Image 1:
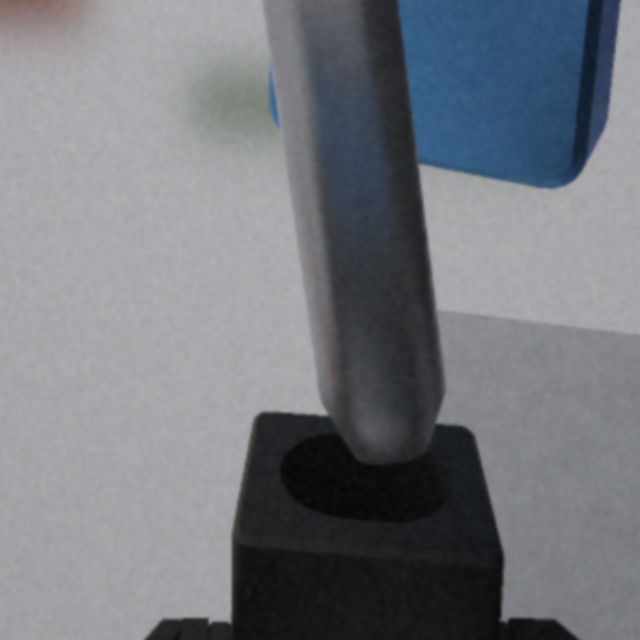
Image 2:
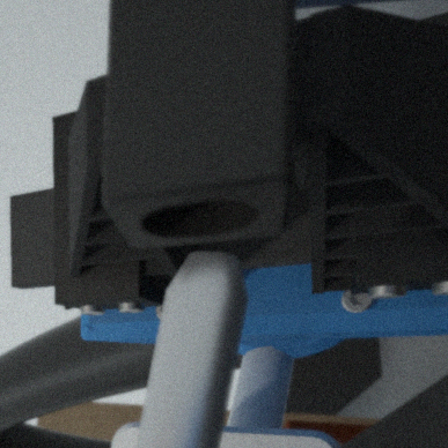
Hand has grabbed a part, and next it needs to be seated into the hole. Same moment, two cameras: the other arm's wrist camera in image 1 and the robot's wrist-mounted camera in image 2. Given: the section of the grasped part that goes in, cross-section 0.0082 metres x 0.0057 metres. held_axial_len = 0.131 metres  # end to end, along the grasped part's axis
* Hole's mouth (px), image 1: (364, 474)
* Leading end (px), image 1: (390, 446)
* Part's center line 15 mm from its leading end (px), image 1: (360, 226)
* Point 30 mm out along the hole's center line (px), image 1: (379, 36)
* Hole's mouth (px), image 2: (197, 220)
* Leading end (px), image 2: (213, 257)
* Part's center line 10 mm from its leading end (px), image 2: (195, 353)
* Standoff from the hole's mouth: 3.3 mm
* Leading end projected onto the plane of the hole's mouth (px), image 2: (214, 225)
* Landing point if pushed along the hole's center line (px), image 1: (388, 493)

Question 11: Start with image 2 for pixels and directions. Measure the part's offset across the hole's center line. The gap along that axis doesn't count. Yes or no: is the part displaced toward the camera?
No

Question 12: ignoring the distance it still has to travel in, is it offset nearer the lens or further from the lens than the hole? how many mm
further from the lens, 1.6 mm

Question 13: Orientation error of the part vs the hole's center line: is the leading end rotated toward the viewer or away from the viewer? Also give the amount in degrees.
1° toward

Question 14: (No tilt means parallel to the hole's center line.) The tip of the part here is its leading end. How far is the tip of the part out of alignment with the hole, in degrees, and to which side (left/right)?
9 degrees, right

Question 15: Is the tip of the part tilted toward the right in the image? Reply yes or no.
yes

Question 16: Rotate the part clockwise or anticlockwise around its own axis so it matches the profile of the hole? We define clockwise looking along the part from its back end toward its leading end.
Clockwise

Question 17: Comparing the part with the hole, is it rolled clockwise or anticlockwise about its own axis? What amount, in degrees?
5° anticlockwise

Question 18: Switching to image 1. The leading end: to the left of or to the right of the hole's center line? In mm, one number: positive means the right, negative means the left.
1.6

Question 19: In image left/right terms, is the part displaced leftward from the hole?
No

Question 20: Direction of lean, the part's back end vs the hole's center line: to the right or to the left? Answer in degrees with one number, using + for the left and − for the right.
9

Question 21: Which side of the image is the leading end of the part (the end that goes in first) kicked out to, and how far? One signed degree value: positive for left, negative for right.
-9°
